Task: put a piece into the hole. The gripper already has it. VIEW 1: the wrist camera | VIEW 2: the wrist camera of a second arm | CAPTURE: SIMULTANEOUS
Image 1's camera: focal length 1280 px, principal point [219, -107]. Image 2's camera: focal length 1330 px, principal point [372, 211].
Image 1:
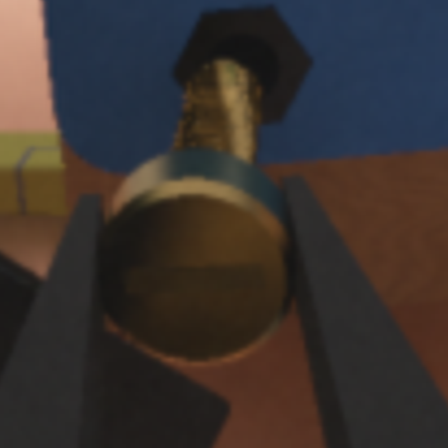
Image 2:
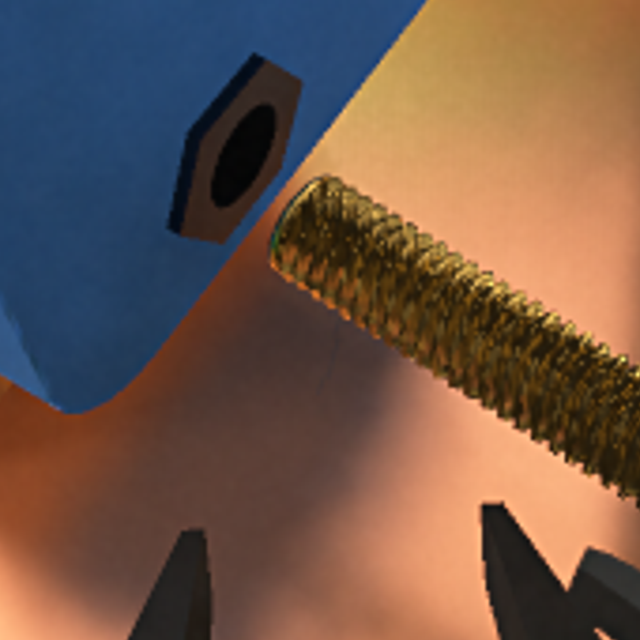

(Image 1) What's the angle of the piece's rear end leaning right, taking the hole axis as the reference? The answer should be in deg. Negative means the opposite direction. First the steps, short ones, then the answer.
Tip at [224, 95]
50 mm back along its center line: [194, 276]
If it were straight, that would be at [257, 301]
The difference has a component of 56.8 px left
At about 10.71 px/mm, that's 56.8 / 10.71 = 5.3 mm
Its rear end leans asin(5.3 / 50) = 6° that way, so its tip points right
=> -6
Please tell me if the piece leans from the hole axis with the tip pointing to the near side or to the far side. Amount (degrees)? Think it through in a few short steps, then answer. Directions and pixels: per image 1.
If it were straight, the piece would be seen about 23° from end-on
It's seen about 20° from end-on
Its rear end leans 23 - 20 = 3° to the near side, so its tip points to the far side
=> 3° to the far side
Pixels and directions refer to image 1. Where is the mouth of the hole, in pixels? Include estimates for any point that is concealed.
[242, 69]
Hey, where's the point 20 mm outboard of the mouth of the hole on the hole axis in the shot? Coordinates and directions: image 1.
[254, 129]
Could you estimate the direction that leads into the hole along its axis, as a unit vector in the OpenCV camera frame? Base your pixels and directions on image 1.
[-0.06, -0.24, 0.97]
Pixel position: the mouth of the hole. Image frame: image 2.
[244, 156]
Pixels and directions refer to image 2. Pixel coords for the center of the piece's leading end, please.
[302, 222]
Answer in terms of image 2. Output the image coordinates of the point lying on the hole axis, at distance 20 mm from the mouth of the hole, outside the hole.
[437, 255]
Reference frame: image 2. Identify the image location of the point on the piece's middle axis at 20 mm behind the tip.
[491, 342]
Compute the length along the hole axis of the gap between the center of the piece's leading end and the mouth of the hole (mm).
8.2
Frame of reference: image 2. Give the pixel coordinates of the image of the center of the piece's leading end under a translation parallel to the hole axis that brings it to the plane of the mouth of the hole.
[225, 181]
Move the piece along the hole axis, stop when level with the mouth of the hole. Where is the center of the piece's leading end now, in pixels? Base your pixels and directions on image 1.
[220, 72]
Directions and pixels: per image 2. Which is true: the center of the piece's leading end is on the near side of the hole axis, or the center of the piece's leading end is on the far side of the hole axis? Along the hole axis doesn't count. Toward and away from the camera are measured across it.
near side
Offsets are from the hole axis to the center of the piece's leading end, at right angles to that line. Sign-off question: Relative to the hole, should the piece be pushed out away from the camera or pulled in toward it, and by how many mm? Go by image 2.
Out away from the camera, 1.2 mm
